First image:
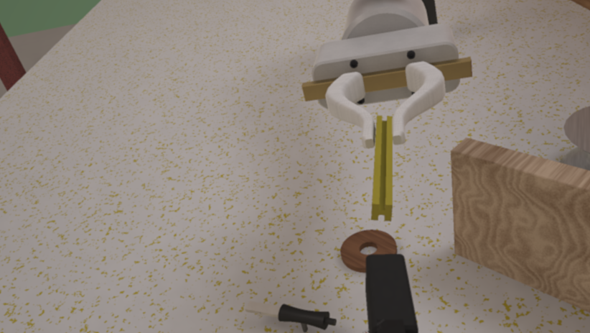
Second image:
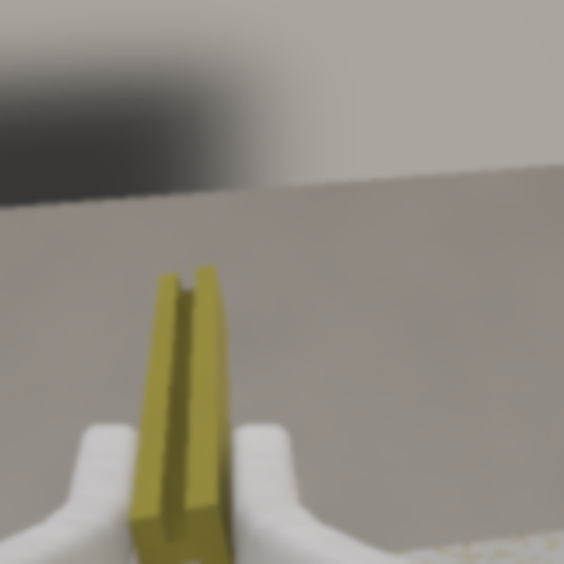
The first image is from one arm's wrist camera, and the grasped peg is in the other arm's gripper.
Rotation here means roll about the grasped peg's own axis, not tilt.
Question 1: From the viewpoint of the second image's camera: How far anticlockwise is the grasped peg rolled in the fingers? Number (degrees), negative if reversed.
+12
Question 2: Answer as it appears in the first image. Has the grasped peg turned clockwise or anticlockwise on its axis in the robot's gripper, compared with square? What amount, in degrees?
clockwise, 12°
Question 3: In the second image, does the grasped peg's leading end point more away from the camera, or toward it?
away
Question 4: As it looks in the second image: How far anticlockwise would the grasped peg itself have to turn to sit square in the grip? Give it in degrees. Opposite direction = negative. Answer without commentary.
-12
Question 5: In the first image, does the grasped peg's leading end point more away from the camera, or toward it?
toward
